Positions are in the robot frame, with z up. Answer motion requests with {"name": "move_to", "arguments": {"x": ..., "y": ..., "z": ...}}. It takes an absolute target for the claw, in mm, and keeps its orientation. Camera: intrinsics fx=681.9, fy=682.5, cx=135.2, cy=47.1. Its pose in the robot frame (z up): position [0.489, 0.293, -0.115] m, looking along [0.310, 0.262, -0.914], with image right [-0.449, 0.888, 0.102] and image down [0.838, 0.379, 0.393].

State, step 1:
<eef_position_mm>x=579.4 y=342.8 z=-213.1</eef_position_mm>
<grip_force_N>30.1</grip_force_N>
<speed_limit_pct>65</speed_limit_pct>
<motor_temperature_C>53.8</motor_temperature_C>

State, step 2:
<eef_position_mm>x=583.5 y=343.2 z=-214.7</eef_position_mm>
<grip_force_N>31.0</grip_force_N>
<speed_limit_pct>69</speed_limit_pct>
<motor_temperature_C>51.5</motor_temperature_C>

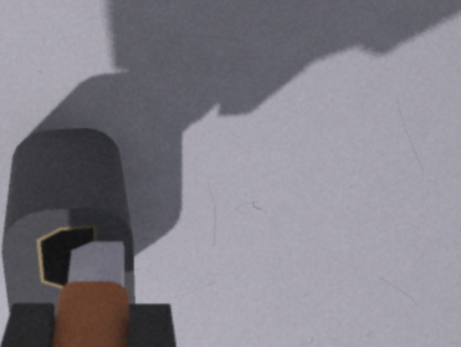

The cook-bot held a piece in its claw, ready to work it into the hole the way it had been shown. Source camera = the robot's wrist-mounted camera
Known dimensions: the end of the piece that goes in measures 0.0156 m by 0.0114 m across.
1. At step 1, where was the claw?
x=579.4 y=342.8 z=-213.1

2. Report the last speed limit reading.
69%

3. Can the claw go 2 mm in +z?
{"name": "move_to", "arguments": {"x": 583.5, "y": 343.2, "z": -212.7}}
